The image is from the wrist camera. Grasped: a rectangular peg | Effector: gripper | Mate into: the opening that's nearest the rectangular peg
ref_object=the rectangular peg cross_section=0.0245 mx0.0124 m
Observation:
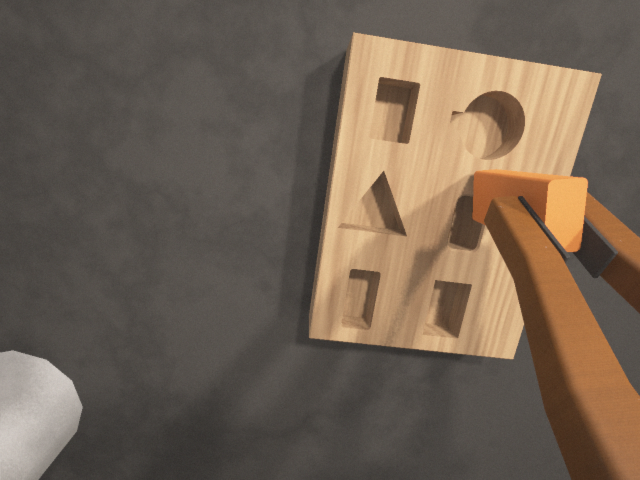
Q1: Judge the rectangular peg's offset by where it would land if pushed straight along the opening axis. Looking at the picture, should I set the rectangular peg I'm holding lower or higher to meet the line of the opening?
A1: lower
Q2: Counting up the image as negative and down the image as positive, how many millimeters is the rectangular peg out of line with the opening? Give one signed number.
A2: -16 mm
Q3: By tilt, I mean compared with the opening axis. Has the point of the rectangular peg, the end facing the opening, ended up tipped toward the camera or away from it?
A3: Away from it
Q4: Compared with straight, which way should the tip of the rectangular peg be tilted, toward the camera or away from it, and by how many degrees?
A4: Toward the camera, 3.0°
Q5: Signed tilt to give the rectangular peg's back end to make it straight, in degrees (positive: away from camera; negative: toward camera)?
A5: +3.0°
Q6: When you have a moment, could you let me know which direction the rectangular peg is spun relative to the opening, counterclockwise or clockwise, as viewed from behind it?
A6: Counterclockwise
